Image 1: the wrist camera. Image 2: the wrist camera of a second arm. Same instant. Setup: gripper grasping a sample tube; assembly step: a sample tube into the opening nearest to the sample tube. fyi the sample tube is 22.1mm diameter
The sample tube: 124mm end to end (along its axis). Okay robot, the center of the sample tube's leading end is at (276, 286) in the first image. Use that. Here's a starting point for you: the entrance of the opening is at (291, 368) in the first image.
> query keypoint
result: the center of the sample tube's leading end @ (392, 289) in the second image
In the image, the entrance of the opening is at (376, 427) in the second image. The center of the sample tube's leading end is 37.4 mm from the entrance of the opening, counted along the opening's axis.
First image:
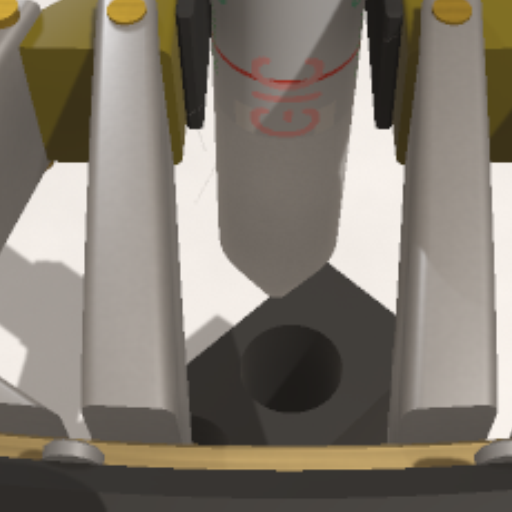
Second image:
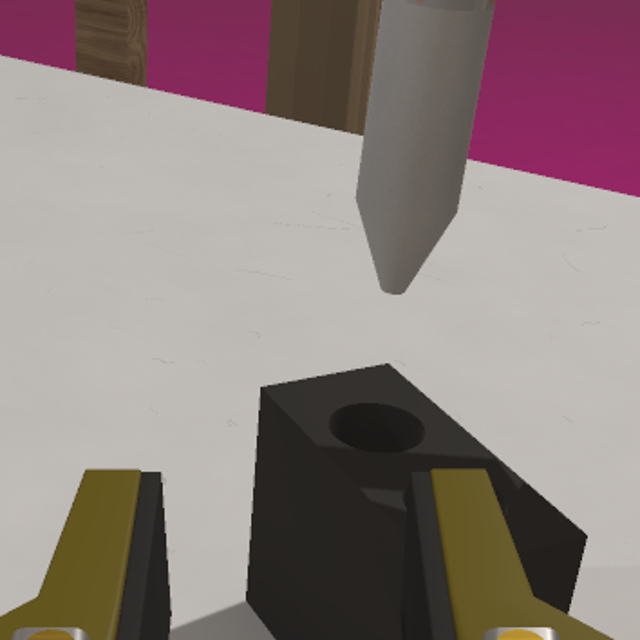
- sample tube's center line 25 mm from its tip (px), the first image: (278, 217)
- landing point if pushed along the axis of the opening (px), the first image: (277, 368)
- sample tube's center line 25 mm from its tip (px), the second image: (410, 180)

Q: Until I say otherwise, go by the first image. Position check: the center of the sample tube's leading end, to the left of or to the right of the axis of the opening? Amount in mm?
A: 3 mm left

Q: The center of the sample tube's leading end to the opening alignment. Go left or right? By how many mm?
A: 3 mm right

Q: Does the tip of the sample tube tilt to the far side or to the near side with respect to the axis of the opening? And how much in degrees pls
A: 1° to the far side
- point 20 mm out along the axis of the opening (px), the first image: (291, 326)
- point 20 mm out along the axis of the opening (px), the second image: (386, 353)
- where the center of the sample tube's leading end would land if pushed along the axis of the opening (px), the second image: (374, 433)

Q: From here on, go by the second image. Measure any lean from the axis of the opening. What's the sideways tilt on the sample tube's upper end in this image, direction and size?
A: Right, 2°

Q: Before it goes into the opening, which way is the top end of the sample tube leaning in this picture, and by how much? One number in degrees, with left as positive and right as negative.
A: -2°
